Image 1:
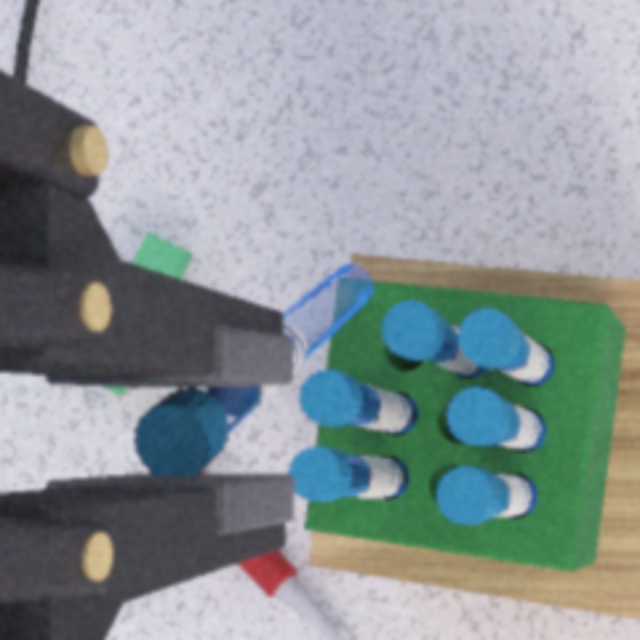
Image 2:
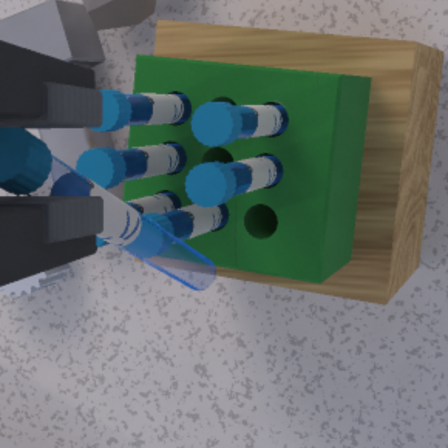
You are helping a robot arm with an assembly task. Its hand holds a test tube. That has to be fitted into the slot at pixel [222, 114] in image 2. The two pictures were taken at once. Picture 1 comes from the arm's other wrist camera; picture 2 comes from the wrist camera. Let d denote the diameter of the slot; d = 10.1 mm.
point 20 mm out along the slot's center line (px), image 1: [429, 485]
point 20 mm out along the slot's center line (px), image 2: [199, 115]
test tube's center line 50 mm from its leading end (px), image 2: [113, 221]
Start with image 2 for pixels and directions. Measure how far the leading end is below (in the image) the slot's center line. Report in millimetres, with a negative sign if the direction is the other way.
+39.9
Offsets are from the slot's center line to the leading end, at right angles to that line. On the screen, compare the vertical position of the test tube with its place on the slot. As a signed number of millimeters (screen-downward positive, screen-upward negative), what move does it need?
-39.9 mm
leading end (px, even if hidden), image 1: [353, 284]
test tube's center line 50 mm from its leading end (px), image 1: [274, 353]
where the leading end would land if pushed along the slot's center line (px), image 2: [255, 248]
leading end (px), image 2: [201, 274]
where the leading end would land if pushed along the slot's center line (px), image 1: [413, 315]
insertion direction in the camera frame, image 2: [0.35, -0.04, 0.94]
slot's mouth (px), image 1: [450, 486]
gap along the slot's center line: 46.3 mm
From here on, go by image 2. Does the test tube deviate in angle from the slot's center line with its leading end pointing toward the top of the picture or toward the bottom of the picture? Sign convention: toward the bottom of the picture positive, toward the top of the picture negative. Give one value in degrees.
+21.5
